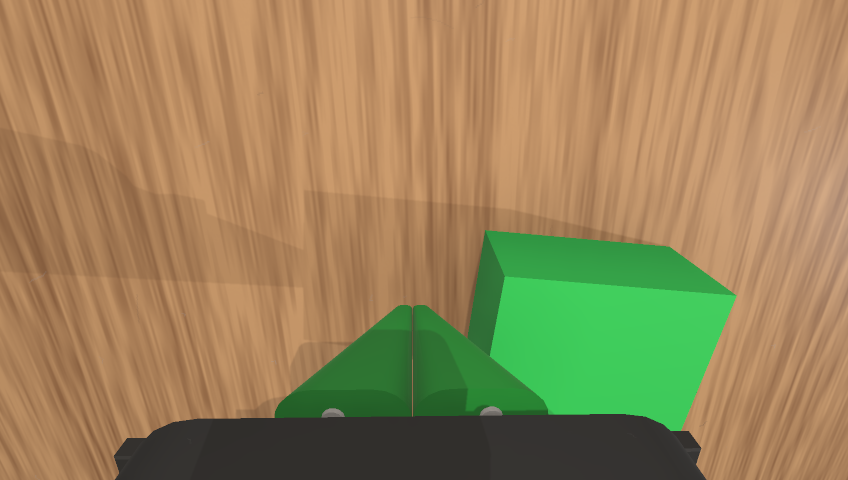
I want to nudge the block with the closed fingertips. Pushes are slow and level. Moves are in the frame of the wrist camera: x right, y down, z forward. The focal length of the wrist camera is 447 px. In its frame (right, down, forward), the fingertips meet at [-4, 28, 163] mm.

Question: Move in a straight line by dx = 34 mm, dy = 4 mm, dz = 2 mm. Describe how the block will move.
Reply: It slides along with almost no turn.

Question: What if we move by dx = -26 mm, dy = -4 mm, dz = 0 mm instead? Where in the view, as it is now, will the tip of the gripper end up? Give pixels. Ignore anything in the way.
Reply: [342, 307]

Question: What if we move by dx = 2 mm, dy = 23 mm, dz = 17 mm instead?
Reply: [417, 369]
